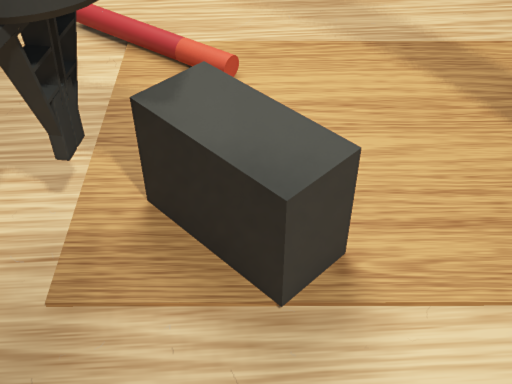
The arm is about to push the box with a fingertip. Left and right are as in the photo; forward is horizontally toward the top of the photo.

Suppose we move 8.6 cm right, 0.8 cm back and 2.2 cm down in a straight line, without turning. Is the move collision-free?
No
